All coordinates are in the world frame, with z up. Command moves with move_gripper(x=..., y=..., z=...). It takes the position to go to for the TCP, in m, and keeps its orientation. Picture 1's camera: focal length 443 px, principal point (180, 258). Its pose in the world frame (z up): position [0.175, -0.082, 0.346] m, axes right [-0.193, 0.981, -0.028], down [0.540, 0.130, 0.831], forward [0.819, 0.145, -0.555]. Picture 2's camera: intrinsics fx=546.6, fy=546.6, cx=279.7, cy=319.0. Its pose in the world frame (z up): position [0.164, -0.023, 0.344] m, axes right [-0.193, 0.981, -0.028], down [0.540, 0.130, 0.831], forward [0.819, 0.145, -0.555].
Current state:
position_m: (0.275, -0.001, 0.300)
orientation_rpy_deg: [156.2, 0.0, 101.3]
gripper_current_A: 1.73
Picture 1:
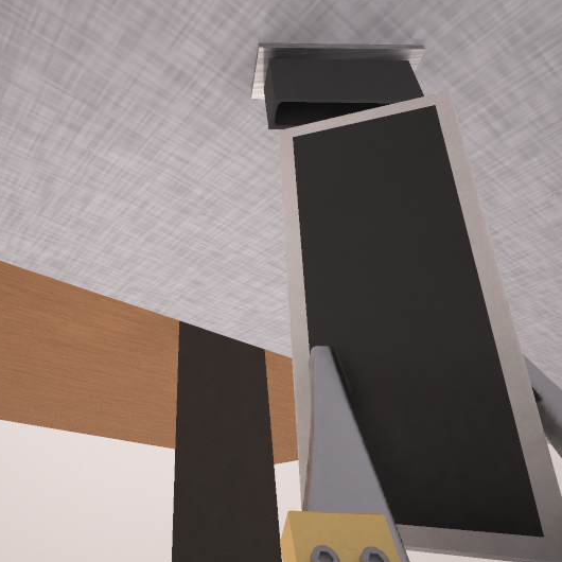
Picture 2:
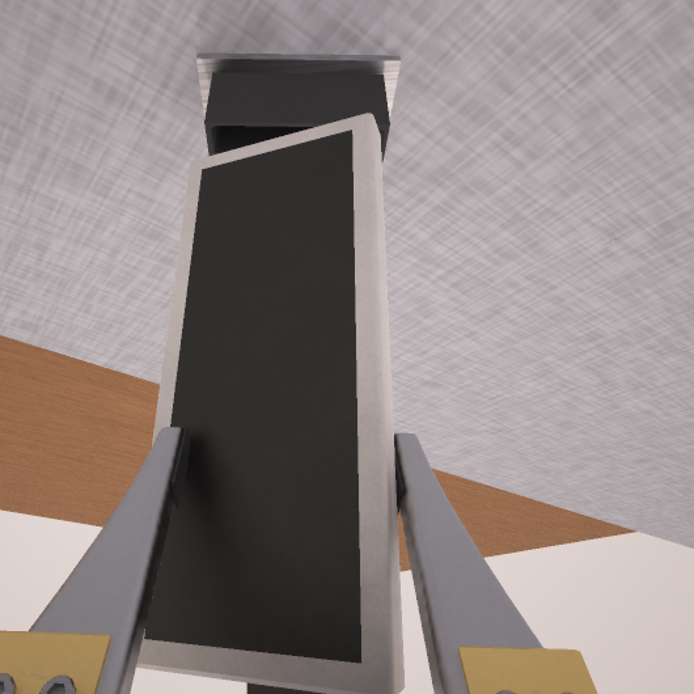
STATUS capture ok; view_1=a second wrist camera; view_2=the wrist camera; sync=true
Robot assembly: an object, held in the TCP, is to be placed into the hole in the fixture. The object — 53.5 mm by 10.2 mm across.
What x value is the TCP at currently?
0.275
